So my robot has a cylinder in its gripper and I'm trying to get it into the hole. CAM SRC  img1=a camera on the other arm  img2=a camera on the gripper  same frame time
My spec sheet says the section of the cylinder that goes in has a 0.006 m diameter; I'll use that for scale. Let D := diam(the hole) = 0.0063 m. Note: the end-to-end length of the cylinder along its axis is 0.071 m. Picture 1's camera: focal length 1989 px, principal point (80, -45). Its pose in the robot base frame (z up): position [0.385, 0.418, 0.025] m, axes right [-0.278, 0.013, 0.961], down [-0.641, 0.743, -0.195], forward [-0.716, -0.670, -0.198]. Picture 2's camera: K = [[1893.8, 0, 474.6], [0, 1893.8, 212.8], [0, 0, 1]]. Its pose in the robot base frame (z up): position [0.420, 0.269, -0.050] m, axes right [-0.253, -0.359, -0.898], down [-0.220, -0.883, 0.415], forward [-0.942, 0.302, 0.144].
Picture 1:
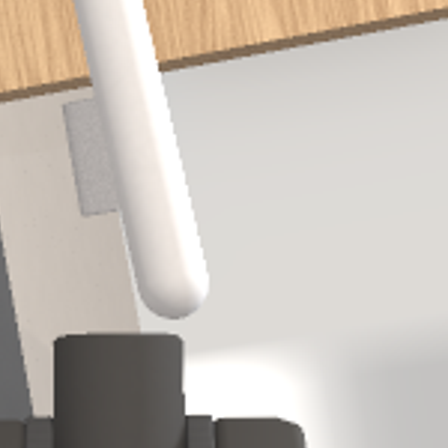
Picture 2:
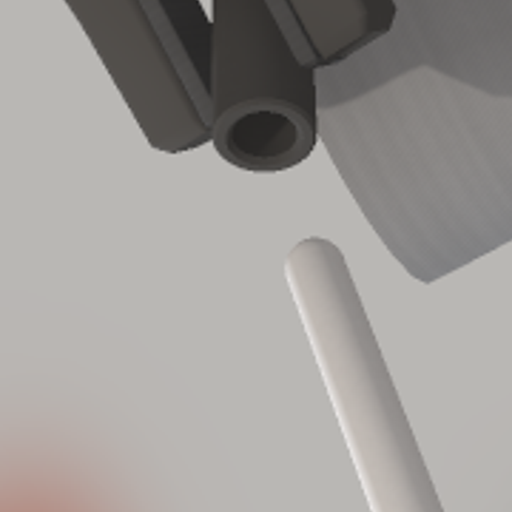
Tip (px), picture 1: (180, 317)
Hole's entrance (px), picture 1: (117, 336)
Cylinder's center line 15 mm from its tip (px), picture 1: (141, 148)
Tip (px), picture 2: (307, 246)
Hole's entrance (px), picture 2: (264, 138)
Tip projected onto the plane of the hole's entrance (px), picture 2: (306, 230)
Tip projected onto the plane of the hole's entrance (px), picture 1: (181, 344)

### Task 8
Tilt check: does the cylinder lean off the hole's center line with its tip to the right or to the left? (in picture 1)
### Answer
Right

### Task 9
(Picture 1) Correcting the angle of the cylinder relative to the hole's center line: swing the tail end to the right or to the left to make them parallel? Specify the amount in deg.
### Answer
11 degrees right

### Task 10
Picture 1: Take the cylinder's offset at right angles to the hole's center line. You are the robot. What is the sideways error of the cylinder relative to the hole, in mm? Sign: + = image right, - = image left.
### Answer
+5.1 mm

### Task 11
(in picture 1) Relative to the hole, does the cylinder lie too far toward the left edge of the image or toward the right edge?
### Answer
It lies too far toward the right edge.

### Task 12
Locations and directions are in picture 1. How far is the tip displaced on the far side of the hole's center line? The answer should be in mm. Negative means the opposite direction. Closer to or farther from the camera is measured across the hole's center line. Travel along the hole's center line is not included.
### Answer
12.8

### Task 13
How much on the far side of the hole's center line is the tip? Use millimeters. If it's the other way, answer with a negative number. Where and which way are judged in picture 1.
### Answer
12.8

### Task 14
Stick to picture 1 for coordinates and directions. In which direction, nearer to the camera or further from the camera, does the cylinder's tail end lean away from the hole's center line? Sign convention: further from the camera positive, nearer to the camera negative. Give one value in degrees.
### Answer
8
